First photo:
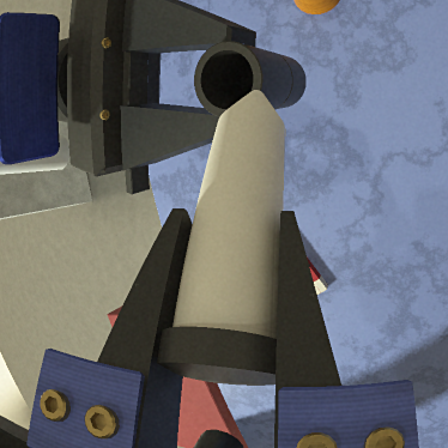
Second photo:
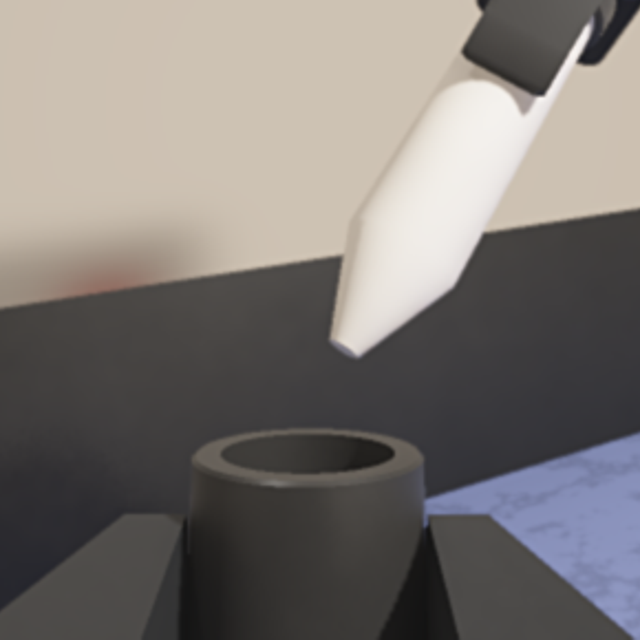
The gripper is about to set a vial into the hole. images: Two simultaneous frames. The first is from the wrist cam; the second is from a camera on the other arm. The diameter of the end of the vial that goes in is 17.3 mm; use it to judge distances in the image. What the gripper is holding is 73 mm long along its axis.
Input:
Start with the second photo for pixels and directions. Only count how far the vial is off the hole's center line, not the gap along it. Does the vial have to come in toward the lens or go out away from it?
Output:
in
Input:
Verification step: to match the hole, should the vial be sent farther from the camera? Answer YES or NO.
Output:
NO
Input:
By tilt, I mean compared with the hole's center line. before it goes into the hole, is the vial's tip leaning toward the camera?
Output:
yes
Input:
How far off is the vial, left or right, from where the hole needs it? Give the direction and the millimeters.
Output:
4.4 mm right
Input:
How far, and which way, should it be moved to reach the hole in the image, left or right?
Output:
4.4 mm left
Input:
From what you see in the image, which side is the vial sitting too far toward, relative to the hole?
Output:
The right
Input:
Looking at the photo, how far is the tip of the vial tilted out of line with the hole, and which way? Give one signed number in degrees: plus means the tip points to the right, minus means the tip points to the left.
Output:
-32°
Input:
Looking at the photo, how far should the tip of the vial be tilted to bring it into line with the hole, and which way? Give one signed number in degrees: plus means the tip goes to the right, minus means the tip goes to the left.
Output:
32°
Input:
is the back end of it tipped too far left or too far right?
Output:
right
